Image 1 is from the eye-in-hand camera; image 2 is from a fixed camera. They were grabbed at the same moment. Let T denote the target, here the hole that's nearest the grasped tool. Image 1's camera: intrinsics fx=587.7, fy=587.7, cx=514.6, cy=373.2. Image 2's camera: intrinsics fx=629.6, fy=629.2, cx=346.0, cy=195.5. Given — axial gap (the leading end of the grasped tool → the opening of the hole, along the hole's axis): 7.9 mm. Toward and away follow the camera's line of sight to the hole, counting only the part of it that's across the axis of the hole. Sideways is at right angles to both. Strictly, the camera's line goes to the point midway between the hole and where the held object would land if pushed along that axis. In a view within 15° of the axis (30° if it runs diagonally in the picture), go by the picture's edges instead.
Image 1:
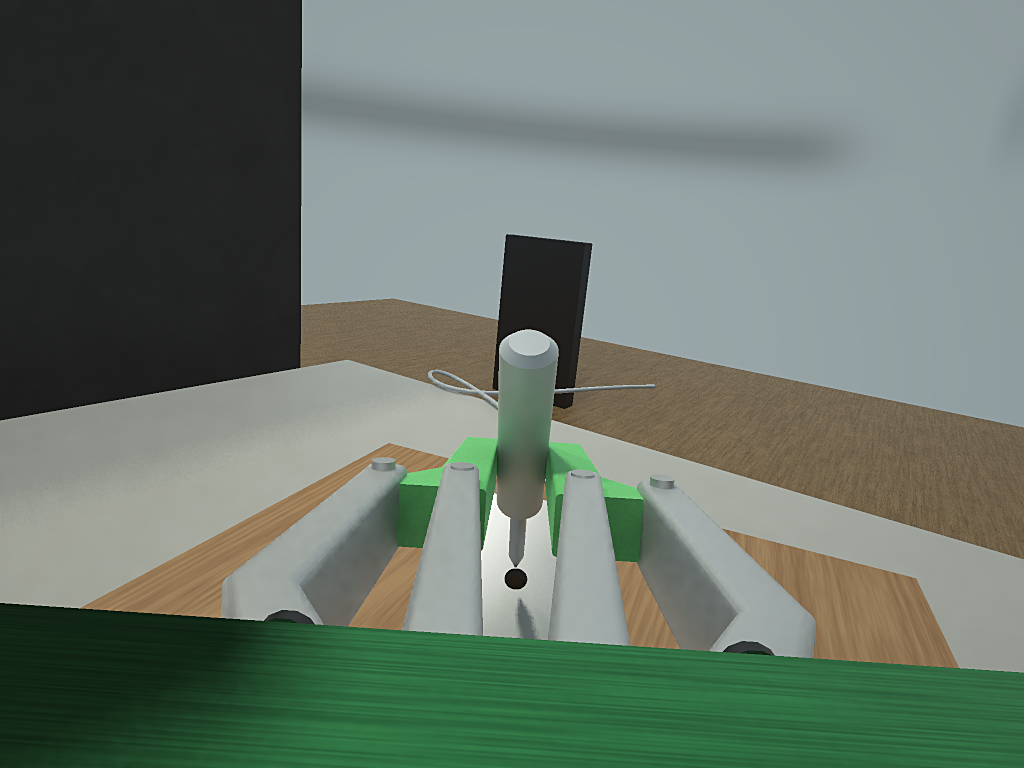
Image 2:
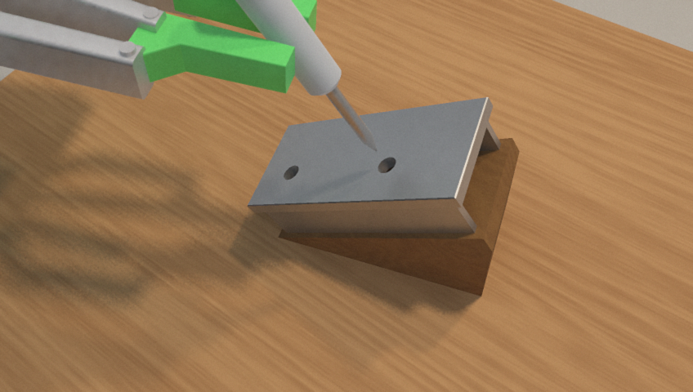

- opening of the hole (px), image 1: (515, 578)
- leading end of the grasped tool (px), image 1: (515, 566)
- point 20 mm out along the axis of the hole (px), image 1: (518, 545)
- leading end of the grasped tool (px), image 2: (376, 150)
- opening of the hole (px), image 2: (386, 165)
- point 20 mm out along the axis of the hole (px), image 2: (359, 129)
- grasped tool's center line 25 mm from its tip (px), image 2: (340, 102)
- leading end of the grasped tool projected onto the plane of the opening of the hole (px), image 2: (386, 164)
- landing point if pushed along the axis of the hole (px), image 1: (514, 579)
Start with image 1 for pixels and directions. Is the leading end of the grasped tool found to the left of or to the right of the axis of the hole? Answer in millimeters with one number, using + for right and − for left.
0
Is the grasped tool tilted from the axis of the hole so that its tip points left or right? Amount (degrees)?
0°
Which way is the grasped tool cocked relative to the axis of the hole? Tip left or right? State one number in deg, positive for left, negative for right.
0
